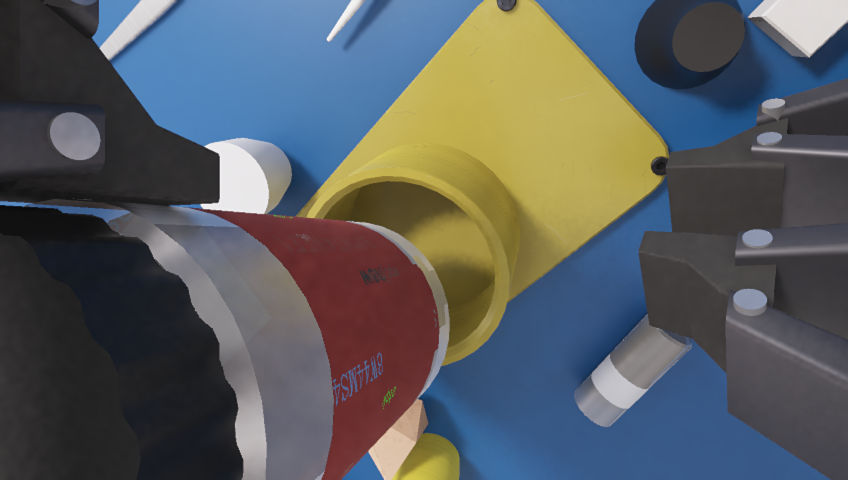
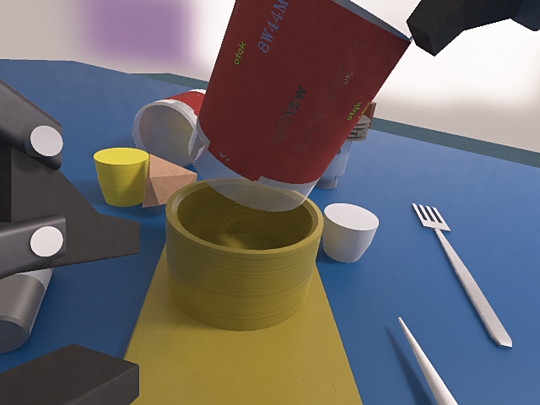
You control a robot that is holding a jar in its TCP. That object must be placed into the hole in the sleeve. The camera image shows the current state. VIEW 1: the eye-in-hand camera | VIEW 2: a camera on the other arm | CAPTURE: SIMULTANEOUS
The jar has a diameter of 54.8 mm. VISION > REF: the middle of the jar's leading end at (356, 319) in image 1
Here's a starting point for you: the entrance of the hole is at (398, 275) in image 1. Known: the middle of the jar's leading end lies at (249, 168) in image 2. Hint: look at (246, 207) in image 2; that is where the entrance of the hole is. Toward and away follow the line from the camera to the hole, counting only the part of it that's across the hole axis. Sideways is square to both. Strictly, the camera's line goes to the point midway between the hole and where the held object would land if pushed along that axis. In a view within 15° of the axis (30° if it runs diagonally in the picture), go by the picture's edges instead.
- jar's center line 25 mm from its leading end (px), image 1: (313, 335)
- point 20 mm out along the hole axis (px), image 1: (375, 308)
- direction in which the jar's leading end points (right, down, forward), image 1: [0.28, 0.00, 0.96]
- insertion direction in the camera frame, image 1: [0.25, -0.36, 0.90]
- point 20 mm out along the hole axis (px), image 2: (251, 162)
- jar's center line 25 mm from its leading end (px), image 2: (274, 119)
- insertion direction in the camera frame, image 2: [-0.13, 0.89, 0.44]
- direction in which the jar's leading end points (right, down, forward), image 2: [-0.41, 0.70, 0.59]
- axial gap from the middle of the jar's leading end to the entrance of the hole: 12.8 mm
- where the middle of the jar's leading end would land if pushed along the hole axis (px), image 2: (247, 195)
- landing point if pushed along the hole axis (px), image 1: (372, 298)

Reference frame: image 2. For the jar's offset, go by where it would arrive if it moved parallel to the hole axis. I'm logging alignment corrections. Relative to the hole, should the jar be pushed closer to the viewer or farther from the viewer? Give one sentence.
It should be pushed closer to the viewer.

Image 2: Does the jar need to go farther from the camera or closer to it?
Closer to the camera, by 12.1 mm.

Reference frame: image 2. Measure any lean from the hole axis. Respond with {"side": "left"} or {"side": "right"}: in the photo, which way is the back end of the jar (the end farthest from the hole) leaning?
{"side": "right"}

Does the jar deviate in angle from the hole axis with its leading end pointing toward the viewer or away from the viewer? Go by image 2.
away

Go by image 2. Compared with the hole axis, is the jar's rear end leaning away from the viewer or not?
no
